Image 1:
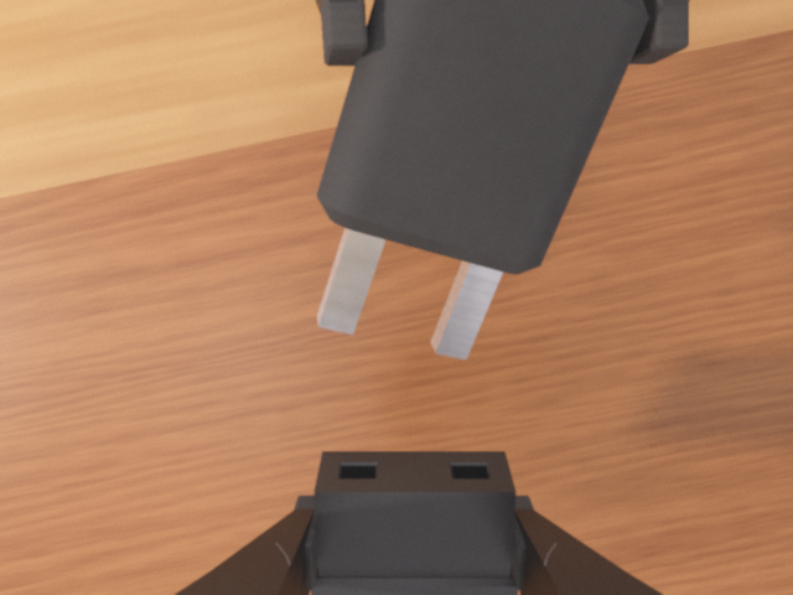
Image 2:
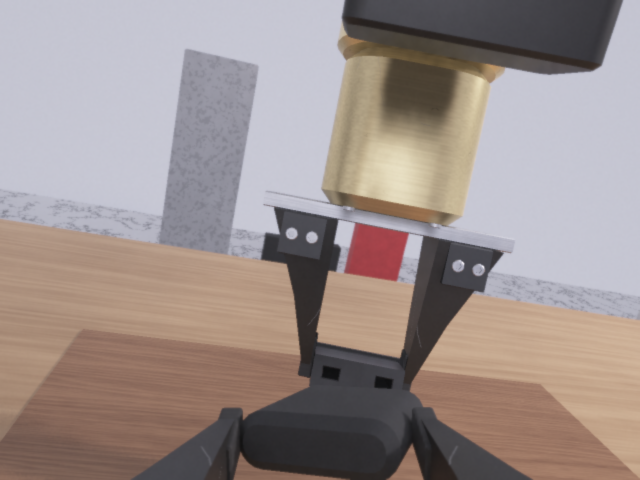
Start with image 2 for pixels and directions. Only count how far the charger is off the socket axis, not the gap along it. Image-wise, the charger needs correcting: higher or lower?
Higher

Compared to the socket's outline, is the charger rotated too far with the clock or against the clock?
against

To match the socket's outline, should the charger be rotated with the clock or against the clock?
with

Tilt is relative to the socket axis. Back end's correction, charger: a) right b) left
a

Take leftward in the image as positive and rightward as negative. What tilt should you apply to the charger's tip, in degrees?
19°

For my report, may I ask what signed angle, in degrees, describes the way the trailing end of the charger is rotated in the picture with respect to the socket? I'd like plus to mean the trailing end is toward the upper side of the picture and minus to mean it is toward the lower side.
+4°

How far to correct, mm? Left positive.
4.1 mm
